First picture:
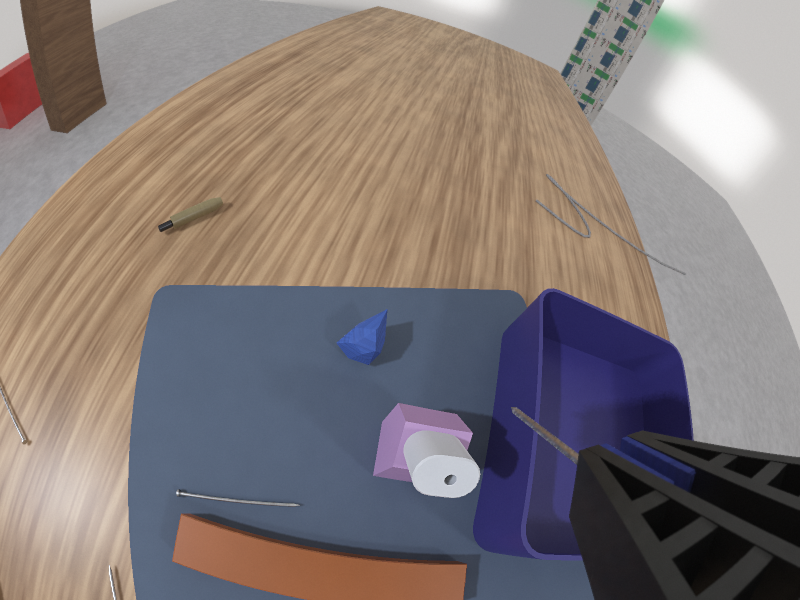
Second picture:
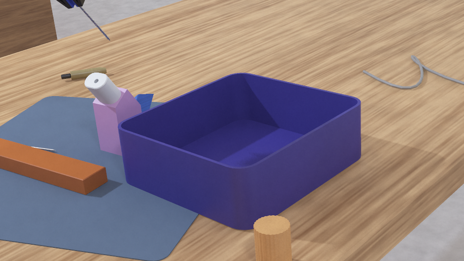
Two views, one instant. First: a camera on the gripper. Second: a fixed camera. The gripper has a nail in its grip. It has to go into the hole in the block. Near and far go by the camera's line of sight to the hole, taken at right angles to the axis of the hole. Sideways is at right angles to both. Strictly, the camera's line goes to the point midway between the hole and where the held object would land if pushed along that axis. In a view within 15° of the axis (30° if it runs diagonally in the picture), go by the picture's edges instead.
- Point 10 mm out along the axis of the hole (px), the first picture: [458, 495]
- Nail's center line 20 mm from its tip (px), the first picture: [543, 432]
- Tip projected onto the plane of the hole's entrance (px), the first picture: [491, 393]
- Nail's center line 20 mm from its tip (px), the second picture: [96, 24]
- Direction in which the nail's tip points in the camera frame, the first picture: [-0.07, -0.01, 1.00]
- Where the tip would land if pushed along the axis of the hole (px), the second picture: [119, 51]
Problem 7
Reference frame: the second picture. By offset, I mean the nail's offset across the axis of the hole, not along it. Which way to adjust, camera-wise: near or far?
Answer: Near.
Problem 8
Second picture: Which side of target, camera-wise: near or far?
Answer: Far.
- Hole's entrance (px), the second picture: [96, 81]
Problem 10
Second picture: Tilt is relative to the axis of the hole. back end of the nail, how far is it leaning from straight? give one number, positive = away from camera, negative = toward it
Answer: +2°
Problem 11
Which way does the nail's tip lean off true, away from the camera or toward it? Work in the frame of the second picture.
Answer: Toward
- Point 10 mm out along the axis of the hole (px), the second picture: [89, 73]
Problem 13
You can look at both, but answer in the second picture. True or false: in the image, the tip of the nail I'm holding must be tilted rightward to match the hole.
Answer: False
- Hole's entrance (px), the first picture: [450, 480]
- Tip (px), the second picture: [110, 40]
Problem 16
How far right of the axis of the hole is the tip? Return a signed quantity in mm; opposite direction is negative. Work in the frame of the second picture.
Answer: 30.7
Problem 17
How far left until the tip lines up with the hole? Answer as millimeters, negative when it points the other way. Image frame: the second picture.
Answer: 30.7
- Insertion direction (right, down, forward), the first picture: [-0.12, -0.01, 0.99]
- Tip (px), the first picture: [511, 407]
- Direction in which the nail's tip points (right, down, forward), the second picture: [0.43, 0.55, 0.72]
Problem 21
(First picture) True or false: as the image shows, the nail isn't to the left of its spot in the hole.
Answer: True
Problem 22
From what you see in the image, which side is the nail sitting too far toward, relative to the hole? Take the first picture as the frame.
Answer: The right
